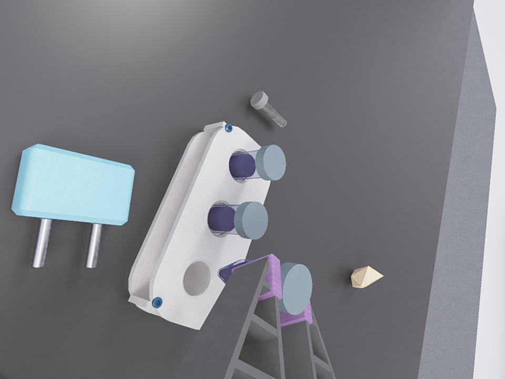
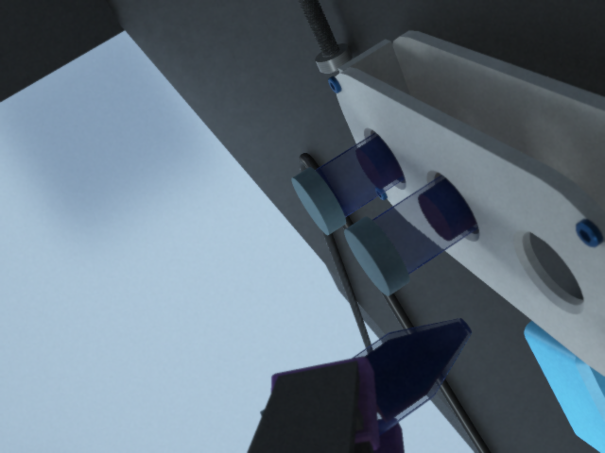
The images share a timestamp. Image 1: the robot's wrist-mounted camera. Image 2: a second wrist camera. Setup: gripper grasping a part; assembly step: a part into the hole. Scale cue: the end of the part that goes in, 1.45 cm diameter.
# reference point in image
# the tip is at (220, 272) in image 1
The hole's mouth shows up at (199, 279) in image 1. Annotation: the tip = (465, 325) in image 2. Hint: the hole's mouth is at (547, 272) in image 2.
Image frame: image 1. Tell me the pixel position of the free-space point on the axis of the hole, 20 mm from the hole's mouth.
(228, 286)
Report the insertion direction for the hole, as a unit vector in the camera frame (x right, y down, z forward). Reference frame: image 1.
[-0.73, 0.03, 0.68]
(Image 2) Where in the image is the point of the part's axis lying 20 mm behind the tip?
(380, 385)
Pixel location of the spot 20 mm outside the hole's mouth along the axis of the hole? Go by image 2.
(460, 331)
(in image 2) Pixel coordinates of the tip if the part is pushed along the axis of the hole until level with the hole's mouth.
(536, 277)
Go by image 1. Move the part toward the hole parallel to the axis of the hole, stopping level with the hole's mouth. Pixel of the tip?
(195, 267)
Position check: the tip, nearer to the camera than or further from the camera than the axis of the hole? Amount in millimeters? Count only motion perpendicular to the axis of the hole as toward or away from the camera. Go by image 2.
Further, 6 mm
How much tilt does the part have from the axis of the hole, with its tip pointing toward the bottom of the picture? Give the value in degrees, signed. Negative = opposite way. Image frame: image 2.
-1
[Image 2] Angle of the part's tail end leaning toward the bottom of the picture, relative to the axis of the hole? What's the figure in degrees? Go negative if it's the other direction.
1
